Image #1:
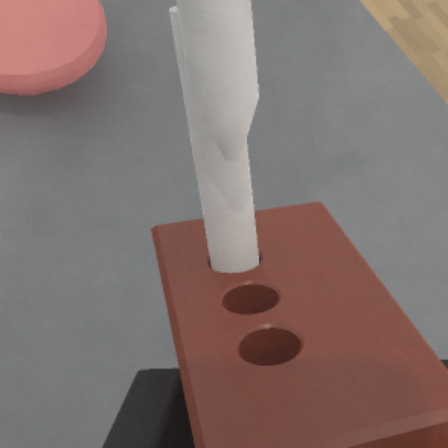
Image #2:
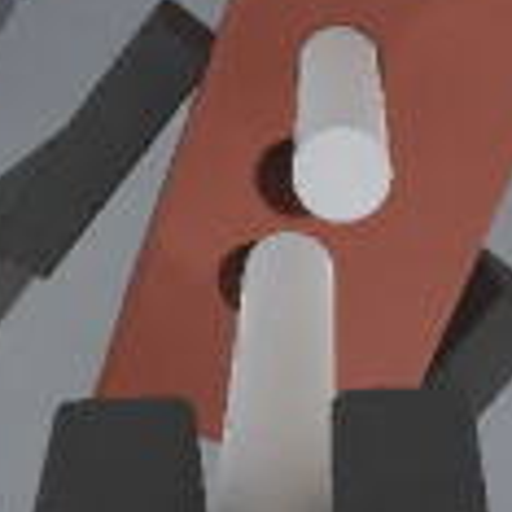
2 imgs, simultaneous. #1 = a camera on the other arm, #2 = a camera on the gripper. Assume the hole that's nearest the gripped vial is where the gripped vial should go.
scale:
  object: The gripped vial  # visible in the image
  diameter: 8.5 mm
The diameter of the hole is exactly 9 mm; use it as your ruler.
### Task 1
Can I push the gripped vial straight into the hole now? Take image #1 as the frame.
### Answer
Yes. It's lined up and straight, so slide it straight in.
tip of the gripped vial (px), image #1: (232, 158)
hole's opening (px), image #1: (250, 296)
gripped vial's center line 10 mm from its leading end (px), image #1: (222, 77)
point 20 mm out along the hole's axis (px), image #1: (235, 174)
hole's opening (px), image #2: (296, 179)
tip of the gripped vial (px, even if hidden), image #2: (291, 247)
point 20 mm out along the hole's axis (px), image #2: (293, 239)
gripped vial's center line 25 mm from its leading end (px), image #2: (285, 348)
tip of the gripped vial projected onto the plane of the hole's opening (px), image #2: (295, 178)
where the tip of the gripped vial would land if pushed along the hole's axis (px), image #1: (249, 297)

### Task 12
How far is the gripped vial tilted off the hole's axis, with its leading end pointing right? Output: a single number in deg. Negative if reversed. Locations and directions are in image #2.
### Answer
0

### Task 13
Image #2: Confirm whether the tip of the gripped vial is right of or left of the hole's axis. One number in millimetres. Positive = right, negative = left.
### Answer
-0.2
